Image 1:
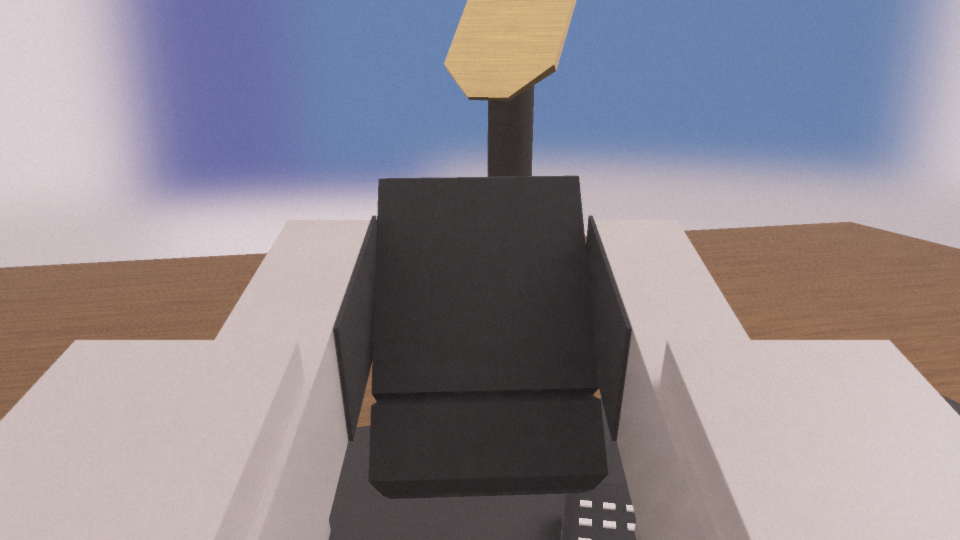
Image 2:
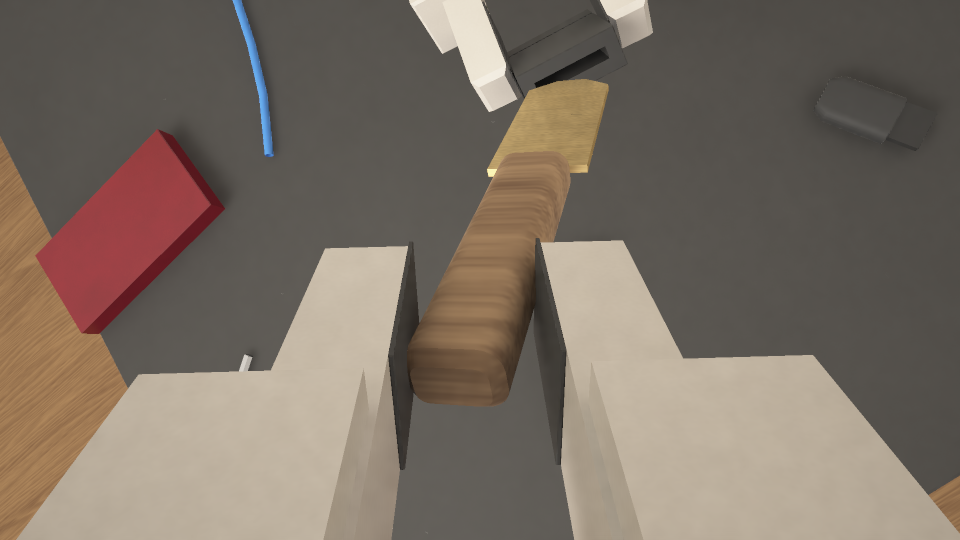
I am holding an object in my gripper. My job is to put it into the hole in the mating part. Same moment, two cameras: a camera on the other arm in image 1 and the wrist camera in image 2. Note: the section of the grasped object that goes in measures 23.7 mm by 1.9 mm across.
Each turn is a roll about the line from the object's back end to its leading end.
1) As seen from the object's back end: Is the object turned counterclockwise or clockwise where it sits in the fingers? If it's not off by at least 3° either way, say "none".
counterclockwise
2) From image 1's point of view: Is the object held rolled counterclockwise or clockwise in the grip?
clockwise
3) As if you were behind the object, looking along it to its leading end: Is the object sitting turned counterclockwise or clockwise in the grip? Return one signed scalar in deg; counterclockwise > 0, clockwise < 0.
9
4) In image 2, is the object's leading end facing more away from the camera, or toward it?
away
